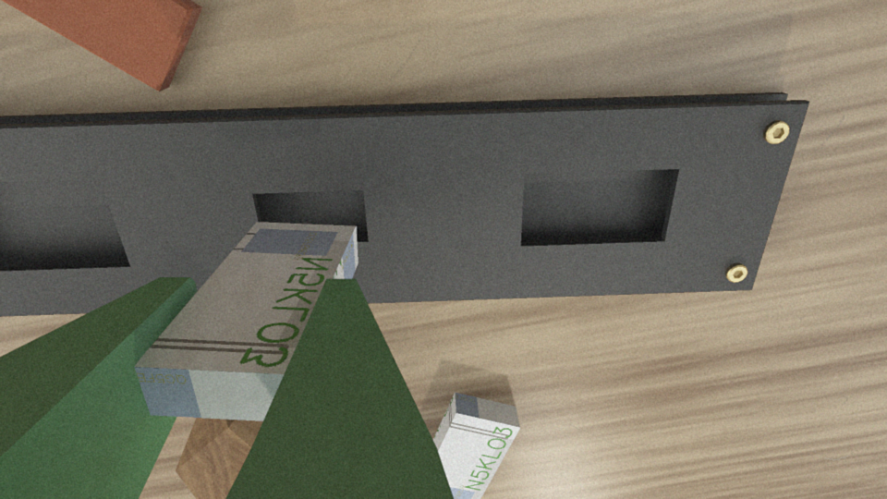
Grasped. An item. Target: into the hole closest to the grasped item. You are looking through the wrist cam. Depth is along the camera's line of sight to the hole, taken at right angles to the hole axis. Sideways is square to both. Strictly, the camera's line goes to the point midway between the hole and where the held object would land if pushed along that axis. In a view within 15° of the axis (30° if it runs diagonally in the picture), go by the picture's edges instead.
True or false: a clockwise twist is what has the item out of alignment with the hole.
True

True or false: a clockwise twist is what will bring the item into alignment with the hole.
False

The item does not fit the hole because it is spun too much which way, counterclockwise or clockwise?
clockwise

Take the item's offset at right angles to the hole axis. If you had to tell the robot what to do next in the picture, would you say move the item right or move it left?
I'd say move it left.

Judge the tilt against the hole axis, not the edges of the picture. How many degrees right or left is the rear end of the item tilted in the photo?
4° left.

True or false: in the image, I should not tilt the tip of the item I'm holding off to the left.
False

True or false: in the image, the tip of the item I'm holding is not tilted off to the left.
True

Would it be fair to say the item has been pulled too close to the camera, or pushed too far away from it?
pulled

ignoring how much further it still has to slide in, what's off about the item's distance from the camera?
it's too close

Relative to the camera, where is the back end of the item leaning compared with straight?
Away from the camera
